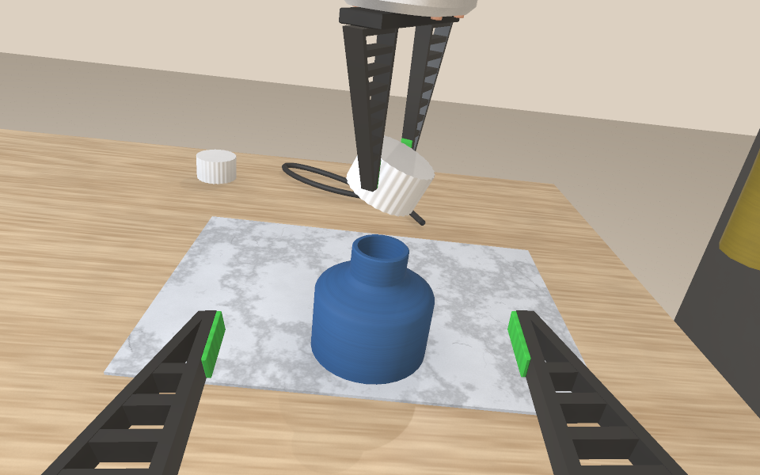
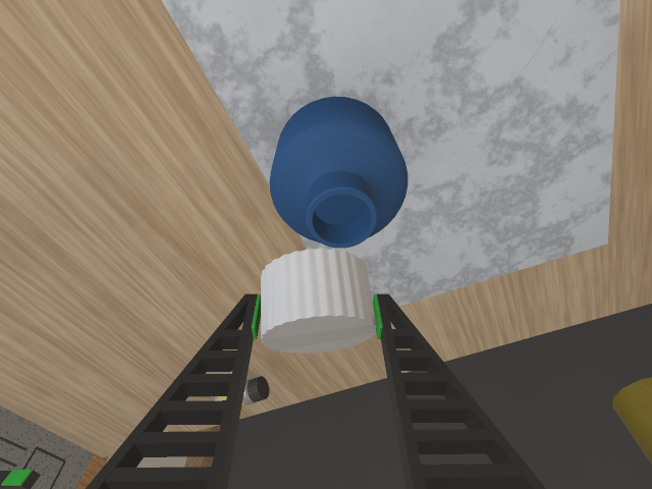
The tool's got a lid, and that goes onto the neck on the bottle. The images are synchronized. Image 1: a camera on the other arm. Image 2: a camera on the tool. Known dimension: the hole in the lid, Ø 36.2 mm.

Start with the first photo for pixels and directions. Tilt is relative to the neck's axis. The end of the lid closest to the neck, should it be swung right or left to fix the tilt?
It should be swung right.
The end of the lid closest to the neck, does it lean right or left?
It leans left.
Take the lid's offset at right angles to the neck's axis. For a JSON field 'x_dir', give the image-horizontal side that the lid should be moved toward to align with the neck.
right
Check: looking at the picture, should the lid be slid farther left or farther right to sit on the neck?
Farther right
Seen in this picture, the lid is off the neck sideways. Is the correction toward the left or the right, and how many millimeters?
Toward the right, 4.8 mm
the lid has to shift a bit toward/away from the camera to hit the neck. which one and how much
away, 12.3 mm
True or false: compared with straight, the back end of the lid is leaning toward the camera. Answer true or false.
true
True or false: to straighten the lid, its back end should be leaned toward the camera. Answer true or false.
false
